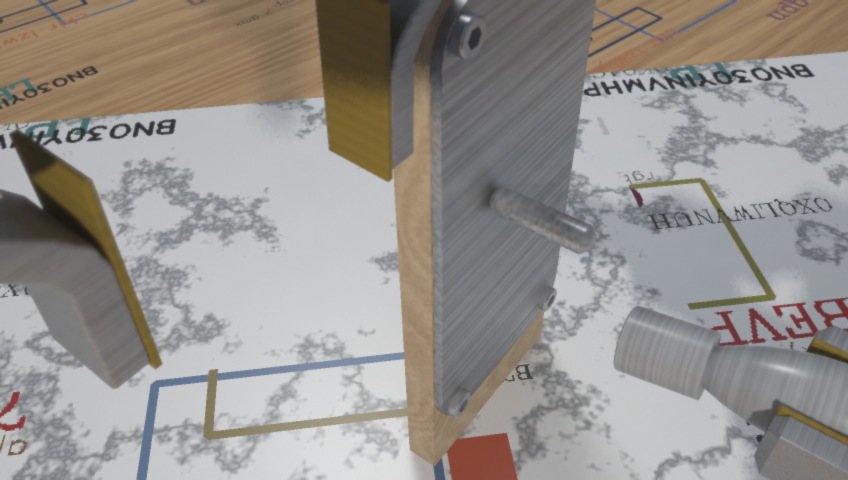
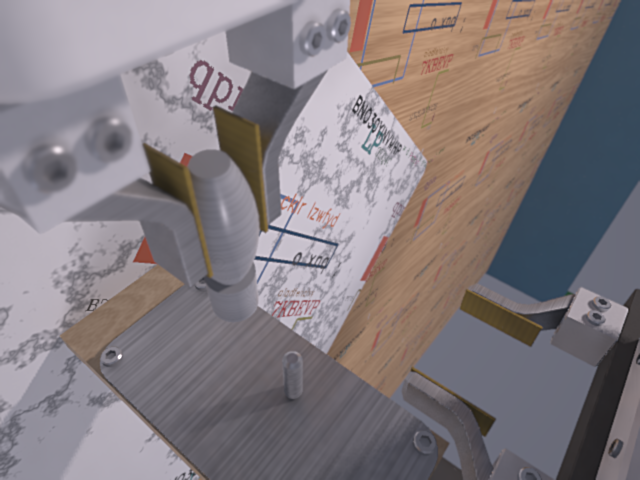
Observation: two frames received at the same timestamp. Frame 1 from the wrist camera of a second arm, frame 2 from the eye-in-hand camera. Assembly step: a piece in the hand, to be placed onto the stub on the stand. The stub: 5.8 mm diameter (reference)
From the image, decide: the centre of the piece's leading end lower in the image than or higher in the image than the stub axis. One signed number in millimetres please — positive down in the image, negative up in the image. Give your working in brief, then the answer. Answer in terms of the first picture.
Leading end at (626,337), stub at (591,242)
Gap along the axis ≈ 10.0 mm
Pushed straight on, it lands at (580,314)
Its miss has a component of 69.4 px down in the image
Scale that way ≈ 5.29 px/mm
Offset = 69.4 / 5.29 = 13.1 mm
Answer: 13.1
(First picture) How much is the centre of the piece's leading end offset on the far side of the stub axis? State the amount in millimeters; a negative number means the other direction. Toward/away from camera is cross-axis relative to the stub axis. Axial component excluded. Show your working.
The first picture: leading end at (626,337), stub at (591,242)
The second picture: leading end at (235,301), stub at (292,358)
Let g be the gap along the axis, d the offset away from the first picture's camera, and s the offset downward in the first picture
s ≈ 13.1 mm
In the first picture it looks 13.6 mm out along the axis: 0.97 g + 0.26 d - 0.01 s = 13.6
In the second picture it looks -15.6 mm across the axis (right is positive): -1.0 d = -15.6
Solving: g = 10.0 mm, d = 15.6 mm
Answer: 15.6
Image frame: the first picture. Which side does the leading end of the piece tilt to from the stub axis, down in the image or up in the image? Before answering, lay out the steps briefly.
Leading end at (626,337)
30 mm back along its center line: (791,395)
If it were straight, that would be at (782,416)
The difference has a component of 22.9 px up in the image
At about 5.7 px/mm, that's 22.9 / 5.7 = 4.0 mm
Its tail end leans asin(4.0 / 30) = 8° that way, so its leading end points down in the image
Answer: down
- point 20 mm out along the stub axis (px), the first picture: (698,291)
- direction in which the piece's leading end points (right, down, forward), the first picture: [-0.84, -0.28, 0.46]
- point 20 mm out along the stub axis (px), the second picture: (290,317)
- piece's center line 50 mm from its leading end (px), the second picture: (212,177)
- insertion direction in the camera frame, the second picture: [-0.03, 0.69, 0.72]
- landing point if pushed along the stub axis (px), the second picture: (238,321)
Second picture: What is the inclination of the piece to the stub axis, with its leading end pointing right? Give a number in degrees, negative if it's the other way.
-1
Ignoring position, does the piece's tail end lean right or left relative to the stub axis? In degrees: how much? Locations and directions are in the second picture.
right, 1 degree
